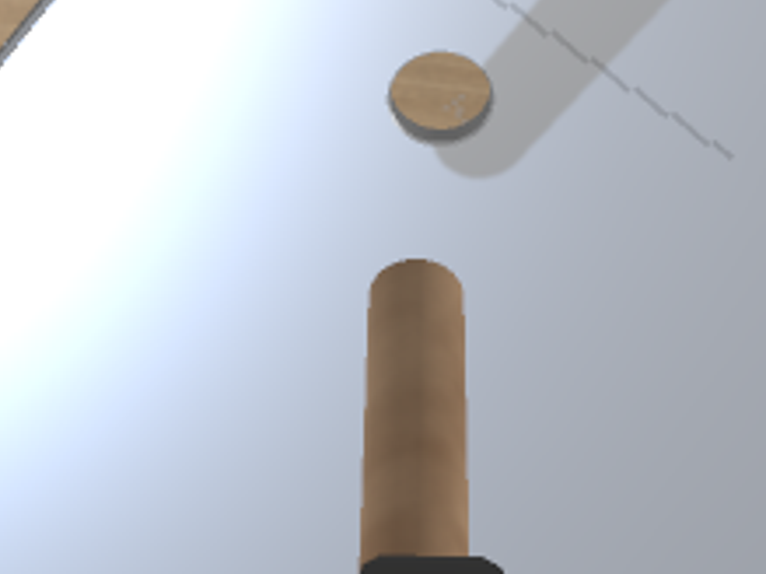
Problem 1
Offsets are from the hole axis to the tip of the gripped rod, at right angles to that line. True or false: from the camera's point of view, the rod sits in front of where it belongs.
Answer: False
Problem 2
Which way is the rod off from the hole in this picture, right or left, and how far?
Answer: Left, 1.5 mm
